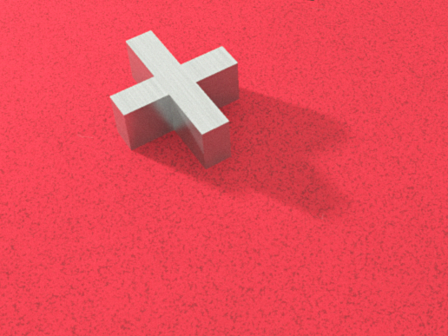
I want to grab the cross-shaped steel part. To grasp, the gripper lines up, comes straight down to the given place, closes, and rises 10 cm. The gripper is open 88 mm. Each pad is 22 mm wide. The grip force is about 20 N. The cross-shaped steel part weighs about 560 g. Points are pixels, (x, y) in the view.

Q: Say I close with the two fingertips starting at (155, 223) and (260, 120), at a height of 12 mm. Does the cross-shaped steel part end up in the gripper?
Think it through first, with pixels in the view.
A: Way in: clear.
The fingers overlap it by 17 mm from their tips.
They meet a corner or a slope.
That's too steep for friction to hold.
Answer: No
